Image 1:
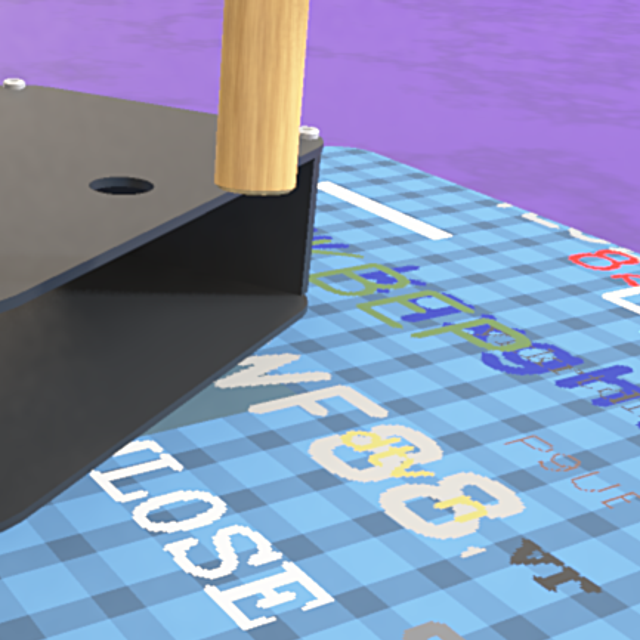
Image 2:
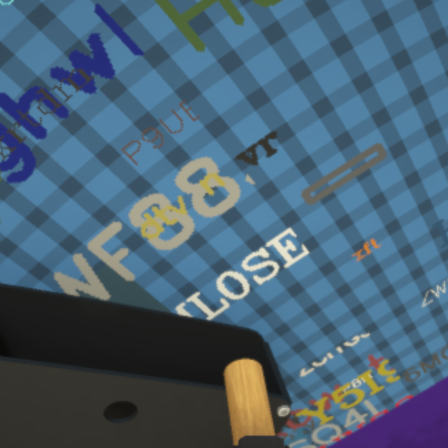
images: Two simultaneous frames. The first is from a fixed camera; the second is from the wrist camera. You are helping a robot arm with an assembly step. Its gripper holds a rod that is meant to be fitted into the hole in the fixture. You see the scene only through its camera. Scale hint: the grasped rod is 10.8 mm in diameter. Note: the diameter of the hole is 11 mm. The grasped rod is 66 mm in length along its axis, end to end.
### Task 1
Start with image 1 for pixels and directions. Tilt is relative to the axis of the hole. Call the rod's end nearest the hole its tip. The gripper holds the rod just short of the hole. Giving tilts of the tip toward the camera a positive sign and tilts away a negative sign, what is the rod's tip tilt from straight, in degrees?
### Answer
+7°
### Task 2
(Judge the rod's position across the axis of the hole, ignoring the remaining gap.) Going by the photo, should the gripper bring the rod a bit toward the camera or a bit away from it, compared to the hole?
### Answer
A bit away from the camera, 38.1 mm.
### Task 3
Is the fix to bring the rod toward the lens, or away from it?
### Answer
Away from the lens, 38.1 mm.
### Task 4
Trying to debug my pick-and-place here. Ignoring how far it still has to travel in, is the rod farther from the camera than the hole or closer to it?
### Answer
Closer
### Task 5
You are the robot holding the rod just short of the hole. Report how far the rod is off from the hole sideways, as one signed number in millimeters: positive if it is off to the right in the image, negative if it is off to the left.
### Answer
+19.7 mm
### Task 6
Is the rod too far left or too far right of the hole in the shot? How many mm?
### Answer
Right, 19.7 mm
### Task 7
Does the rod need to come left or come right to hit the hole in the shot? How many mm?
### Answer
Left, 19.7 mm
